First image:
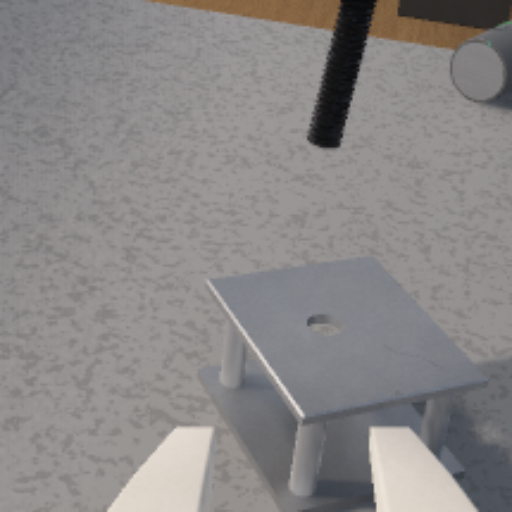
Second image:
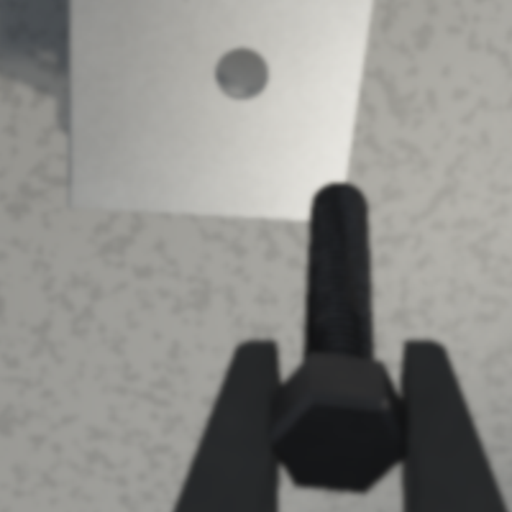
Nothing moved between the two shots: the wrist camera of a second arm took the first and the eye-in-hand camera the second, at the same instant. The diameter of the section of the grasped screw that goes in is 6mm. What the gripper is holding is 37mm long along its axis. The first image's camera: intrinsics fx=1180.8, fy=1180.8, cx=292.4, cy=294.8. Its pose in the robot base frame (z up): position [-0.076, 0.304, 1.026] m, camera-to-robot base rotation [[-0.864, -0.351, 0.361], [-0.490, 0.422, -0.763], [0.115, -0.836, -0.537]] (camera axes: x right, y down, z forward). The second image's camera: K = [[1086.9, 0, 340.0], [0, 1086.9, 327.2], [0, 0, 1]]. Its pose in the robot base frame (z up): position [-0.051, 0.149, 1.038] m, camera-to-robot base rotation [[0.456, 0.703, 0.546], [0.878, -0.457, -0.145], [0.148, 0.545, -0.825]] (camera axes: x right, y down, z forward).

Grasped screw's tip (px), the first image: (323,142)
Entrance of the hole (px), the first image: (325,324)
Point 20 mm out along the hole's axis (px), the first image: (339,233)
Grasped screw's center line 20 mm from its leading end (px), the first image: (352,27)
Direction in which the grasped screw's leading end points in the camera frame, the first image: [-0.22, 0.87, 0.44]
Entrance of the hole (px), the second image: (242,74)
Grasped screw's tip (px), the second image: (339,206)
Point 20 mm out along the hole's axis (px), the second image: (254,136)
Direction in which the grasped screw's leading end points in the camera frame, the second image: [0.00, -0.57, 0.82]
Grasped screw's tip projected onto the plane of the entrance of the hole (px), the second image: (294,69)
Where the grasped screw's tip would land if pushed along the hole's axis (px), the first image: (295,334)
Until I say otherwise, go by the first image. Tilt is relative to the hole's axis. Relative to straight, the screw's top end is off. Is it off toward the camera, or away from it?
away
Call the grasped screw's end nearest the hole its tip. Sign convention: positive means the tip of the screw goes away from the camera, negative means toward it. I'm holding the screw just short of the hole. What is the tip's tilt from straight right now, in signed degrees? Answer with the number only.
-6
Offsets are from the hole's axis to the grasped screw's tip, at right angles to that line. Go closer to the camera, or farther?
Farther.
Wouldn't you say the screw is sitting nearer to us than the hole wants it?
Yes
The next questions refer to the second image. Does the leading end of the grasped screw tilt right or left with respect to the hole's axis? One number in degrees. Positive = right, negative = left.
+9
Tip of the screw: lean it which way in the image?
Left
